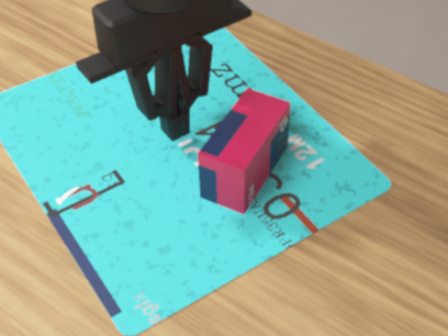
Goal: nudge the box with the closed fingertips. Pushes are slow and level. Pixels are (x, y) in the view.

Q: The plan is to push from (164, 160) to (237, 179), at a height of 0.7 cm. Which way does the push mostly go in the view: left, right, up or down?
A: right

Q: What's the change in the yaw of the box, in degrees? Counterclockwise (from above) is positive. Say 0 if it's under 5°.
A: 21
